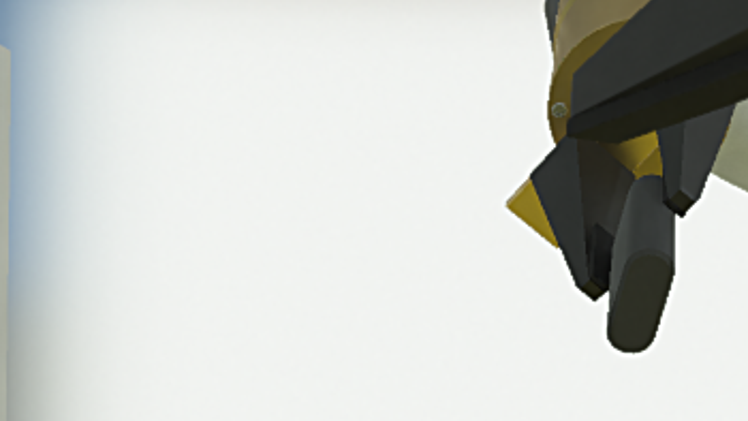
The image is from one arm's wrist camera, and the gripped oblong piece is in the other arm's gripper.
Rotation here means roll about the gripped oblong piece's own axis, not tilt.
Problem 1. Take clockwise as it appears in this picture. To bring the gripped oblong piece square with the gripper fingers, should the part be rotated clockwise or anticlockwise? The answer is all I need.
clockwise
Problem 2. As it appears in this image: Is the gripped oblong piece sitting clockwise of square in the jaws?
no
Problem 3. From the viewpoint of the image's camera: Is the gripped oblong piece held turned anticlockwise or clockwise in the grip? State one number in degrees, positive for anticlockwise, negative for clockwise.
28
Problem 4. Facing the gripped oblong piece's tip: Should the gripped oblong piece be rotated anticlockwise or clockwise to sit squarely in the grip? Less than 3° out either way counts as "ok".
clockwise
